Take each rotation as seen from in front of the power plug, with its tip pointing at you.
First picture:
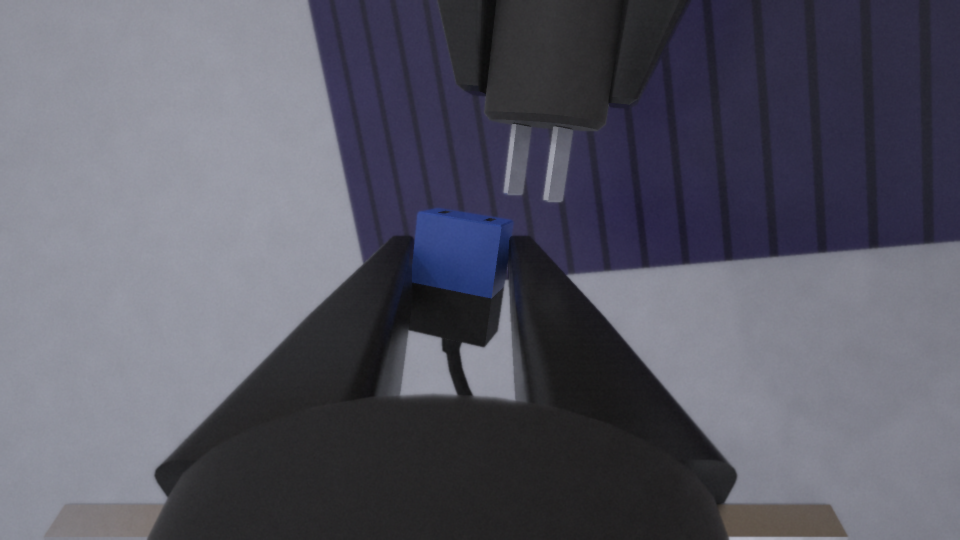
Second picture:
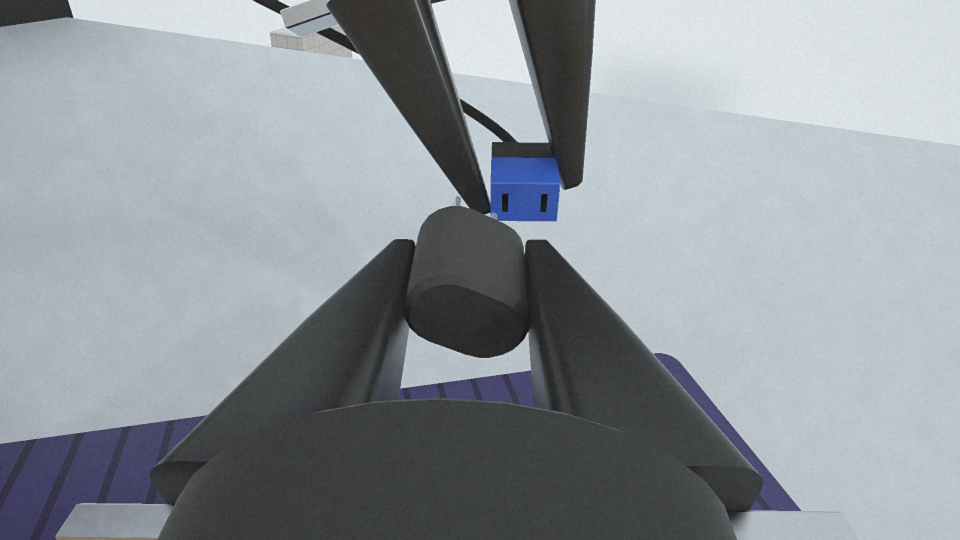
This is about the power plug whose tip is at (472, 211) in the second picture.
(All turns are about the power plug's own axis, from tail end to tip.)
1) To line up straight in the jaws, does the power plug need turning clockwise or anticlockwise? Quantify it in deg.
clockwise, 27.2°
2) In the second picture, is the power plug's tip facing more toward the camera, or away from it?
away
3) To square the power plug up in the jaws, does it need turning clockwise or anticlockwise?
clockwise
